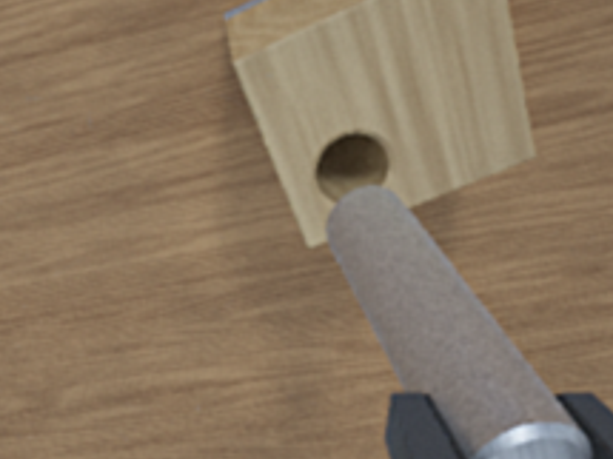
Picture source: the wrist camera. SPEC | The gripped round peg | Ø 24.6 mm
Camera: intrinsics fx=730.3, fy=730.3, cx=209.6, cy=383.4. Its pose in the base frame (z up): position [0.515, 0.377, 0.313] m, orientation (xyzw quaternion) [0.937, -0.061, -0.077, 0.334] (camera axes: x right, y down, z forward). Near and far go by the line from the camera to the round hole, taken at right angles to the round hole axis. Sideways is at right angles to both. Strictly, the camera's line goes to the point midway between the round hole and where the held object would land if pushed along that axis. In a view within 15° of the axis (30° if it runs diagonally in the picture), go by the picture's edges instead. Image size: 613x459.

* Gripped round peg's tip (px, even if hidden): (364, 222)
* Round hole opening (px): (353, 172)
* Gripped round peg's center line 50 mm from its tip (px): (417, 306)
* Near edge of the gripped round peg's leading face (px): (351, 194)
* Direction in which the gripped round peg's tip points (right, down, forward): [-0.10, -0.60, 0.80]
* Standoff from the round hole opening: 30.8 mm
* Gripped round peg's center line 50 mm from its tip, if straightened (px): (401, 306)
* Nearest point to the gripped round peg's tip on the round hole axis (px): (371, 209)
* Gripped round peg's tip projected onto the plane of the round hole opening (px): (347, 184)
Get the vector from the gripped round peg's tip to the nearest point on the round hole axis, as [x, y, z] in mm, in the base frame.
[2.2, 3.8, -0.4]
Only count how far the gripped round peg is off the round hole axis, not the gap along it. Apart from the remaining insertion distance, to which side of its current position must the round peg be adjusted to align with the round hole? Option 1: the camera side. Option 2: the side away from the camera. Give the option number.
1
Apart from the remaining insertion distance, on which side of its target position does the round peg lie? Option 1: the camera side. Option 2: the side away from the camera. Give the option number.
2
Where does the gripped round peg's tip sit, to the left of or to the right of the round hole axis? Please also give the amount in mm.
Left, 3.4 mm
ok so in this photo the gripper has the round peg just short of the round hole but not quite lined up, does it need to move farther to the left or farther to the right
farther to the right
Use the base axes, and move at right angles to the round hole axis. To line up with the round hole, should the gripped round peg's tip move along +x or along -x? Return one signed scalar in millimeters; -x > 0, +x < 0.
-2.2
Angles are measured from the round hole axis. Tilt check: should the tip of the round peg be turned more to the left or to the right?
right
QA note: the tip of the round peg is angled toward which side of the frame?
Left
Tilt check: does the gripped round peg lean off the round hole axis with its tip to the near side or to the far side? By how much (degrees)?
Near side, 2.6 deg
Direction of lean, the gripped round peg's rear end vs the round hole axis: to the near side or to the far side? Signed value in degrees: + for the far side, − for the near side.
+2.6
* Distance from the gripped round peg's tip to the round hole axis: 4.4 mm
